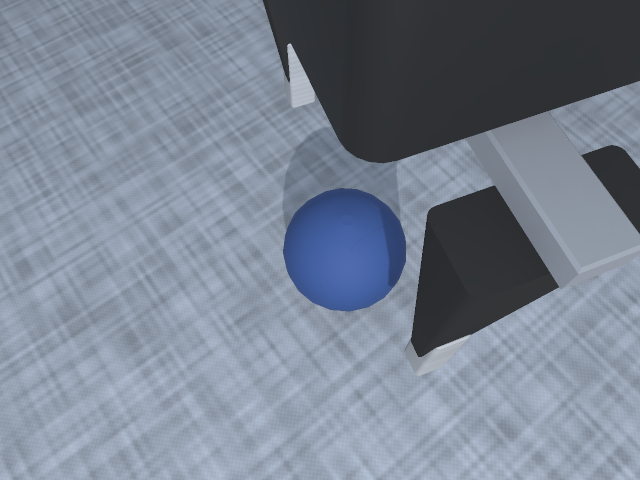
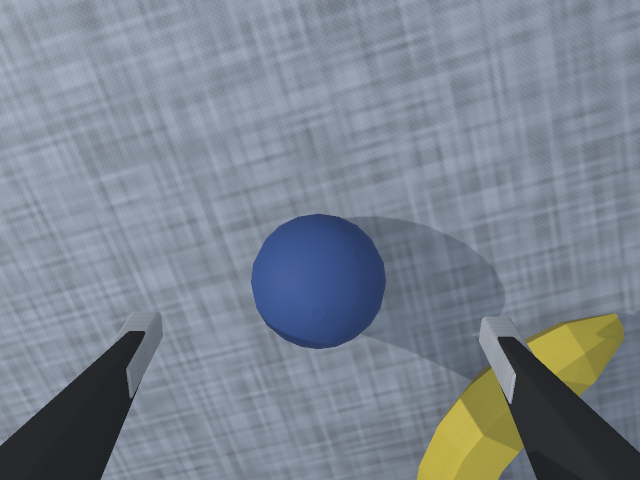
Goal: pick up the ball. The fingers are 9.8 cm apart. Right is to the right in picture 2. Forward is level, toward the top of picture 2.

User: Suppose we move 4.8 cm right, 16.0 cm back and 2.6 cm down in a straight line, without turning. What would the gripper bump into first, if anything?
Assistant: Nothing
